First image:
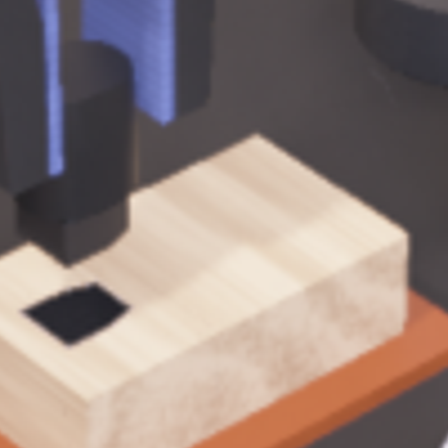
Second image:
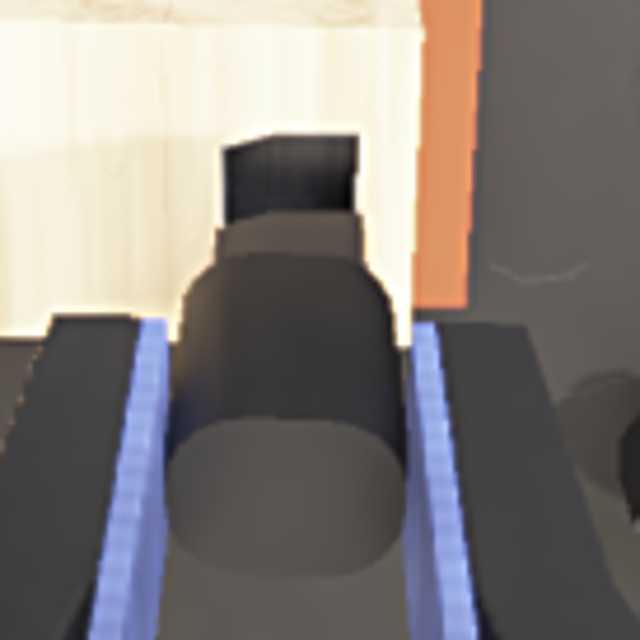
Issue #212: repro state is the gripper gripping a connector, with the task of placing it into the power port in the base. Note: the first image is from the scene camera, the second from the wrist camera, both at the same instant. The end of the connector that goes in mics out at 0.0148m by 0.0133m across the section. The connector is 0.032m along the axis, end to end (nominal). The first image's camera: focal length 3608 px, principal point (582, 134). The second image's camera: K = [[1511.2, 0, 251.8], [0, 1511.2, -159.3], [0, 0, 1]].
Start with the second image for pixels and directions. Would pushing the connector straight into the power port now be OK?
Yes. It's lined up and straight, so push it straight in.
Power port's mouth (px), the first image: (79, 312)
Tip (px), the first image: (76, 235)
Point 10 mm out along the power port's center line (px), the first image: (77, 263)
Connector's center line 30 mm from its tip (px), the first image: (72, 83)
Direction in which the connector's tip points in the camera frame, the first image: [-0.06, 0.83, 0.56]
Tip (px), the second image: (288, 268)
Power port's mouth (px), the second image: (290, 187)
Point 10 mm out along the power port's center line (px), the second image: (289, 237)
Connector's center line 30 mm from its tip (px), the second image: (285, 478)
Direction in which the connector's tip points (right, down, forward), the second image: [0.03, -0.30, 0.95]
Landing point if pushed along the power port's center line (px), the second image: (290, 187)
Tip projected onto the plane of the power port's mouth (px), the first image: (79, 312)
